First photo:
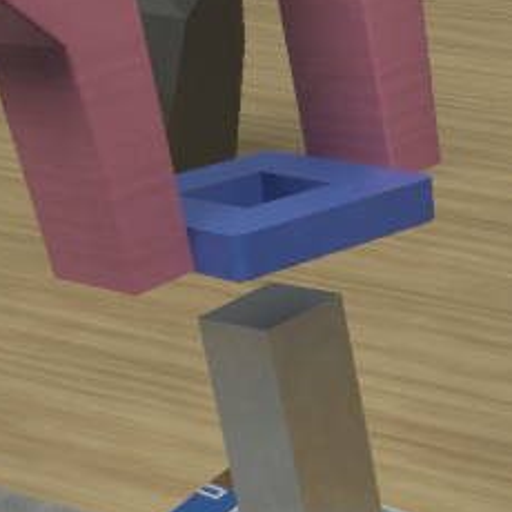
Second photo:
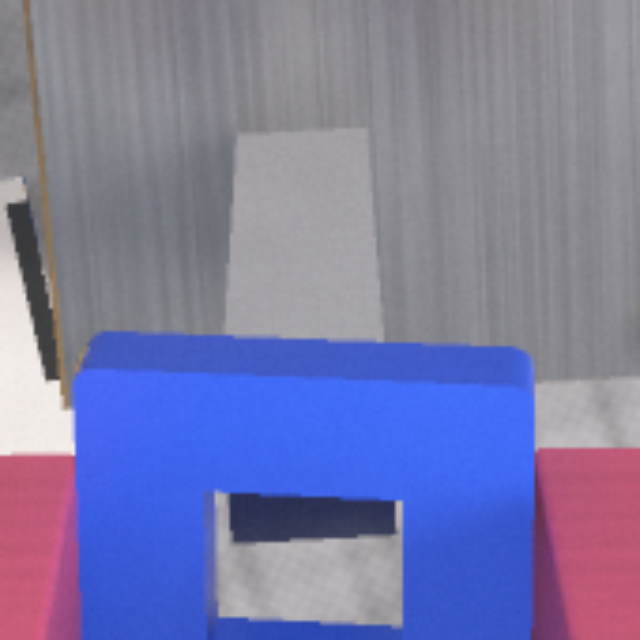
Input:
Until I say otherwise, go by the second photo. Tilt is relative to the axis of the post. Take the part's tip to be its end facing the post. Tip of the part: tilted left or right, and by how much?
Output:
Right by 6°

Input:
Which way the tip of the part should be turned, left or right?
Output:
It should be turned to the left.

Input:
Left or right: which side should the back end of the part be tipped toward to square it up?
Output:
Right

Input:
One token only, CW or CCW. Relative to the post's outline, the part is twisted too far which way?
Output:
CW

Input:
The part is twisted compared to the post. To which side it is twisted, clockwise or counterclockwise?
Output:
Clockwise

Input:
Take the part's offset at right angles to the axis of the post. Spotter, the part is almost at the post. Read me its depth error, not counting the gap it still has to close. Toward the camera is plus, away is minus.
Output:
+0.7 mm
